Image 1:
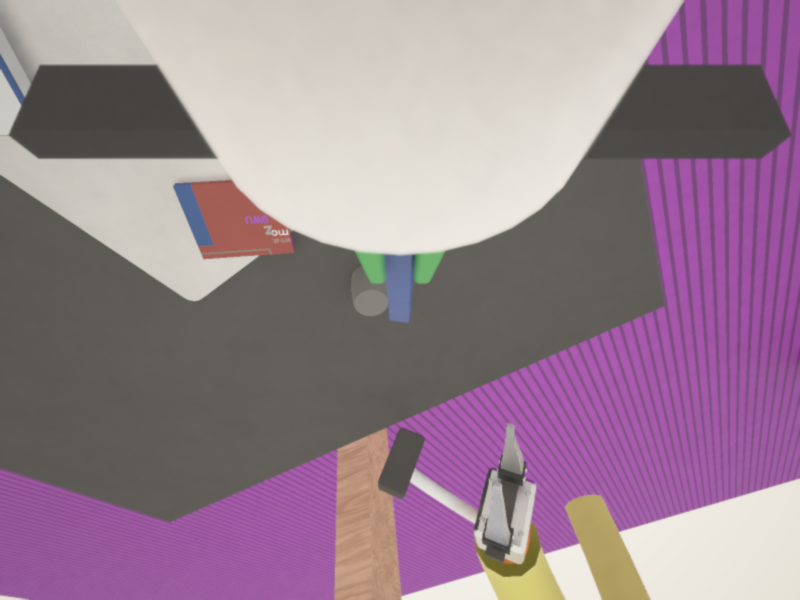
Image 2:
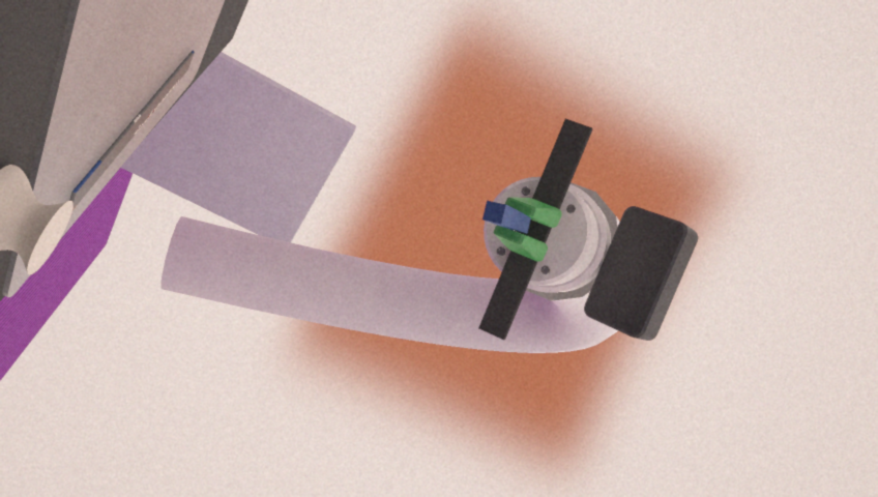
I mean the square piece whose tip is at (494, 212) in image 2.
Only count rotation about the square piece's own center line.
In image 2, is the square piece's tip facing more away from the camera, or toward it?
toward
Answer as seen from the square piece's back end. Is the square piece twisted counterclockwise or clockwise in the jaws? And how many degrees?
9° clockwise
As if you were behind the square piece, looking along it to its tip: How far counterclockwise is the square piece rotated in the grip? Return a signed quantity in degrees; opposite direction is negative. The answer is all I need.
-9
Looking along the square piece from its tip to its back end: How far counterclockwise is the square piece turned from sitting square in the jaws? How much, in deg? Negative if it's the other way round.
+9
